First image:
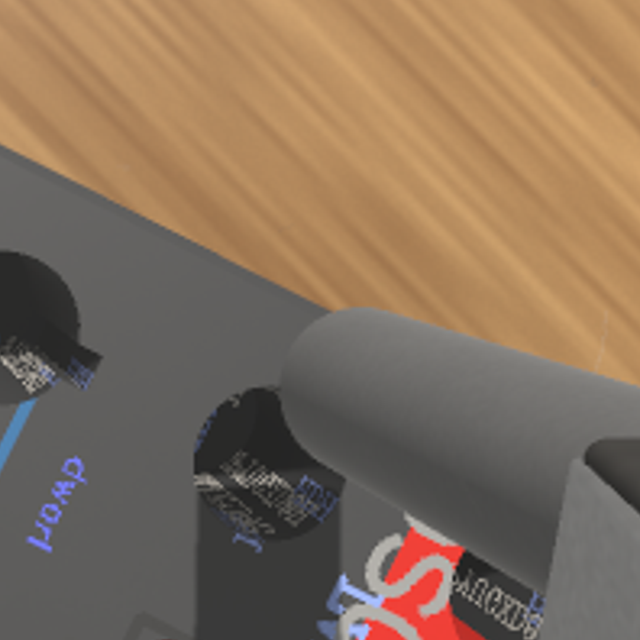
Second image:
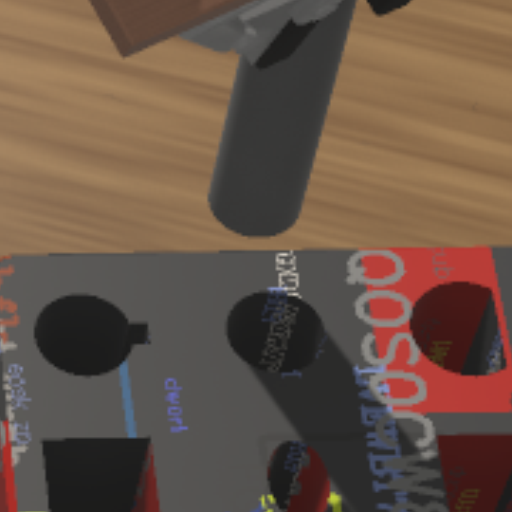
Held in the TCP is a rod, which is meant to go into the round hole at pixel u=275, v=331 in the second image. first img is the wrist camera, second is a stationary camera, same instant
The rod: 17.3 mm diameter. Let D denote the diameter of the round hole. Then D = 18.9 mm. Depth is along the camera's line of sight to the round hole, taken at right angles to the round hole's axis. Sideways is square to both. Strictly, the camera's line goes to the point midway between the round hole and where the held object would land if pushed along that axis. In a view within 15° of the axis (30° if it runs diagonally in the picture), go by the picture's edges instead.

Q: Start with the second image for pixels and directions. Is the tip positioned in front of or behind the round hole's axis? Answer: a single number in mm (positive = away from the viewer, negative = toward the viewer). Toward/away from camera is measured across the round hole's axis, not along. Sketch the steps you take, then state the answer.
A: The second image: tip at (253, 207), round hole at (275, 331)
The first image: tip at (353, 386), round hole at (270, 463)
Let g be the gap along the axis, d the offset away from the second image's camera, and s the offset to the right in the second image
s ≈ -10.4 mm
In the second image it looks 21.2 mm out along the axis: 0.58 g + 0.81 d + 0.01 s = 21.2
In the first image it looks -11.7 mm across the axis (down is positive): -0.98 d + 0.19 s = -11.7
Solving: g = 22.9 mm, d = 9.9 mm
So: +9.9
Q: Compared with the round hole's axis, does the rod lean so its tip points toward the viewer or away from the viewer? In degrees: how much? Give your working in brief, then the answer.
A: Tip at (253, 207)
30 mm back along its center line: (278, 106)
If it were straight, that would be at (280, 108)
The difference has a component of 2.0 px away from the viewer
At about 4.35 px/mm, that's 2.0 / 4.35 = 0.5 mm
Its back end leans asin(0.5 / 30) = 1° that way, so its tip points toward the viewer
So: toward, 1 deg
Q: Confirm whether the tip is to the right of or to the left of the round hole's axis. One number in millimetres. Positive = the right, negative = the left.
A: -10.4
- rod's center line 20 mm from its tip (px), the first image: (453, 430)
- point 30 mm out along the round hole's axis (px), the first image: (386, 547)
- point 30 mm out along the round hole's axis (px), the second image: (303, 240)
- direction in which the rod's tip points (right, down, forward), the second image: [0.01, 0.56, 0.83]
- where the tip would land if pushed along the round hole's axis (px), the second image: (233, 276)
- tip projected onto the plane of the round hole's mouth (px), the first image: (270, 345)
